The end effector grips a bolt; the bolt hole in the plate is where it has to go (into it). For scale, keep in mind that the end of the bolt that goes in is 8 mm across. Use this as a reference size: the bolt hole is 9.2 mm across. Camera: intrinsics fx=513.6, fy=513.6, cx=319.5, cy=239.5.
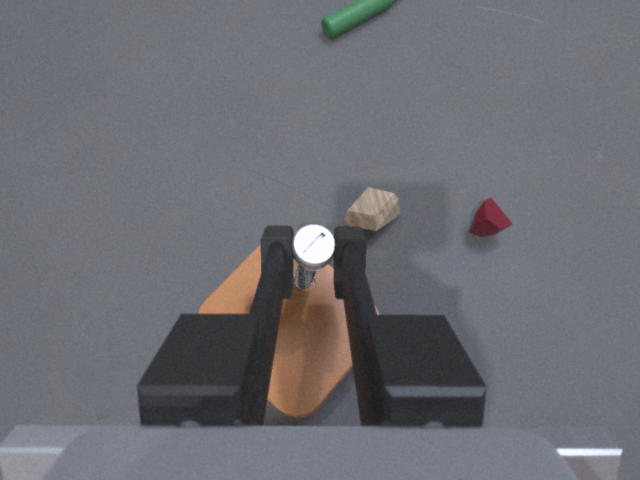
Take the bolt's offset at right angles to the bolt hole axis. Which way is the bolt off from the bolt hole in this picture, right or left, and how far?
Left, 0.7 mm
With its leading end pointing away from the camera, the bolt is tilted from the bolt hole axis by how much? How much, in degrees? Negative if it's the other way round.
1
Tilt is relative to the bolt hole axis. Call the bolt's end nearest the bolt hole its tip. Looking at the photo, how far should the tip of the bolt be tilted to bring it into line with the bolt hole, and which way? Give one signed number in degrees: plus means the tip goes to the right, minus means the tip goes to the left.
6°
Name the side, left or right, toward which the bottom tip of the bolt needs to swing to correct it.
right
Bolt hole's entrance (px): [304, 281]
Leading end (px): [303, 280]
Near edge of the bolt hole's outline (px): [305, 291]
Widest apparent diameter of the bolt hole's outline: 21 px
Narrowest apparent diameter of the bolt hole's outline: 21 px
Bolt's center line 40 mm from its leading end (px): [312, 250]
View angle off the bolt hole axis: 16°
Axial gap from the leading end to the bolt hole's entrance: 1.8 mm
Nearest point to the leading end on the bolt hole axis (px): [304, 280]
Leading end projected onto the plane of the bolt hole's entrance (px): [303, 281]
